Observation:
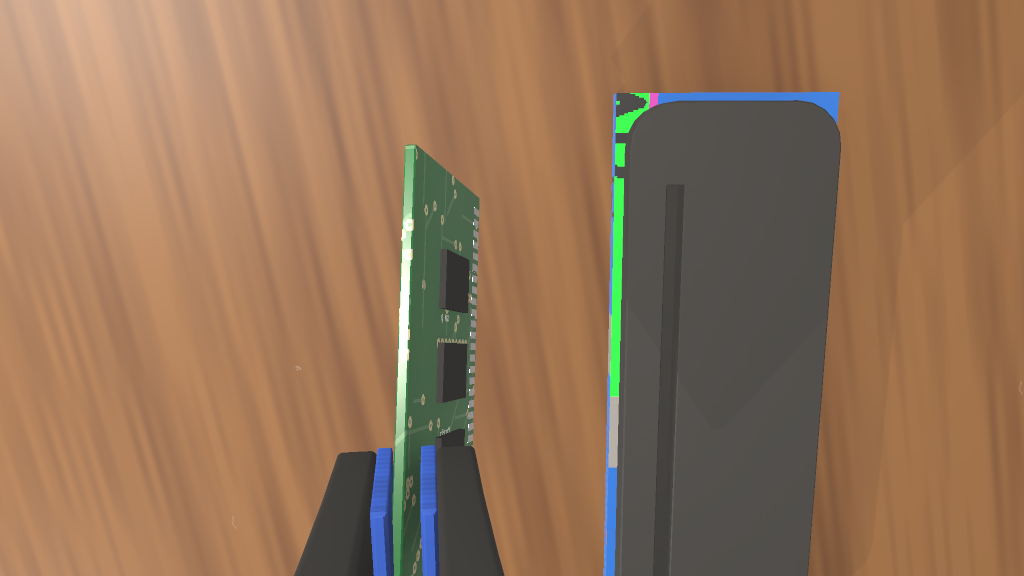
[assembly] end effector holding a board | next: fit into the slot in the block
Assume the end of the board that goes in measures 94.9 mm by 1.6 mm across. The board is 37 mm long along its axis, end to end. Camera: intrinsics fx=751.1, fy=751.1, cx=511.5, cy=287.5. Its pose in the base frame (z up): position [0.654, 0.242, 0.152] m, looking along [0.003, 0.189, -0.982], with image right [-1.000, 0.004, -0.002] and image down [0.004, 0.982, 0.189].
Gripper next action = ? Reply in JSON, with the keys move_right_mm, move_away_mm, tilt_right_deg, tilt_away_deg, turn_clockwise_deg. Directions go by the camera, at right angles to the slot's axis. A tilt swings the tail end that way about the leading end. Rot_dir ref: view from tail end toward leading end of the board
{"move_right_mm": 38.1, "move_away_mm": 8.4, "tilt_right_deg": 8, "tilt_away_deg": 18, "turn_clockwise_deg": 0}

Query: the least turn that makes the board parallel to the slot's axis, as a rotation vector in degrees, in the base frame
[-16, -11, 0]

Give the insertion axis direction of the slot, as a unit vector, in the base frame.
[0.00, 0.00, -1.00]

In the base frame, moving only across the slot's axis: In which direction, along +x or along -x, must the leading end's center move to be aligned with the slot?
-x

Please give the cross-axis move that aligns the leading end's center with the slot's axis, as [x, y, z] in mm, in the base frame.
[-39.0, 0.7, 0.0]

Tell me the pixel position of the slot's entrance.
(667, 426)

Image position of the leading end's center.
(468, 462)

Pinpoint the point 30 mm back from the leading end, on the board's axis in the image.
(414, 493)

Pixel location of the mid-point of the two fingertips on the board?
(408, 486)

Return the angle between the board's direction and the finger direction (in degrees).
28 degrees

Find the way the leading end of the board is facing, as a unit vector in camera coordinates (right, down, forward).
[0.19, 0.08, 0.98]

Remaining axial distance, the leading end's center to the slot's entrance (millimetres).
19 mm

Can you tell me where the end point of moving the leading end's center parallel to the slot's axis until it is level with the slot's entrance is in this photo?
(473, 424)
